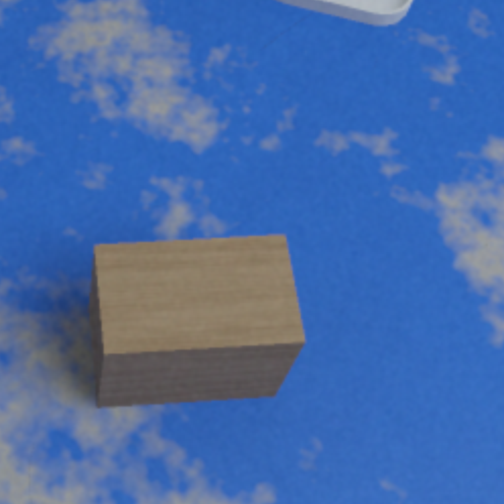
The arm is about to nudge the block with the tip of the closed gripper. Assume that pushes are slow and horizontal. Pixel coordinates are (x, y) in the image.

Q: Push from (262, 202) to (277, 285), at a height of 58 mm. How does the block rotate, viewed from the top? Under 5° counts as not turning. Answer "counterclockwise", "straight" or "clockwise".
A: clockwise
